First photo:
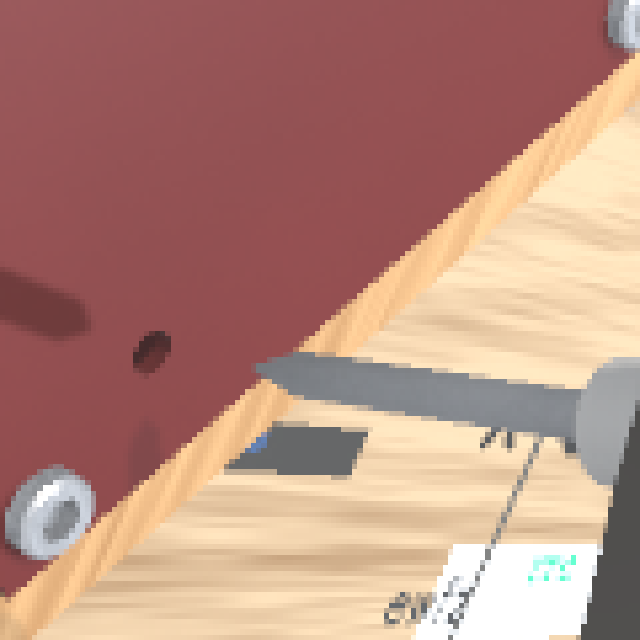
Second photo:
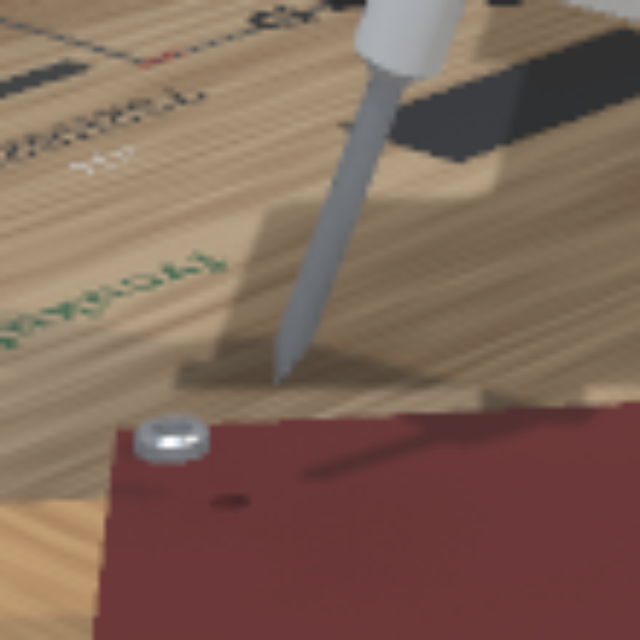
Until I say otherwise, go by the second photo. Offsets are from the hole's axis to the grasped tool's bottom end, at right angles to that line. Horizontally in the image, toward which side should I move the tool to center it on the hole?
The left.

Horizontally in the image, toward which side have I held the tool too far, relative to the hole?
The right.

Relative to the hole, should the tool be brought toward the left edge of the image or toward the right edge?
It should be brought toward the left edge.

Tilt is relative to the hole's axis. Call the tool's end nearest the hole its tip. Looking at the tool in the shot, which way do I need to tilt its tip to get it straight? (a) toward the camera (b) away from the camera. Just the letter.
a

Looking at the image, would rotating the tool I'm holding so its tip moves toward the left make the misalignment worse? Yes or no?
Yes

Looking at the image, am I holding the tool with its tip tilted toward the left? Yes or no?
Yes

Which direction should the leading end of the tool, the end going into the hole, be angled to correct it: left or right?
right

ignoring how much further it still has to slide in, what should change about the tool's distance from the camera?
make it farther

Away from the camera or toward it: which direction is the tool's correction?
Away from the camera.
